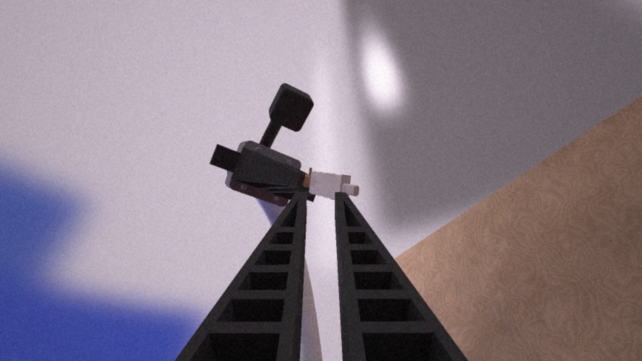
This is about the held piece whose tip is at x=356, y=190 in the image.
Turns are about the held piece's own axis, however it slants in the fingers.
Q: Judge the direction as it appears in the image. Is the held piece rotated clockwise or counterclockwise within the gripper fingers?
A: Counterclockwise
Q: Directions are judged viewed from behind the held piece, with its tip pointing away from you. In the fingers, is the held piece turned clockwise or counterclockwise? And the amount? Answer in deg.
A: Clockwise, 14 degrees
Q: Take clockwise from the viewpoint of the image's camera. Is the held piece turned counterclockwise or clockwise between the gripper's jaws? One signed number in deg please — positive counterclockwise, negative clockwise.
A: 14
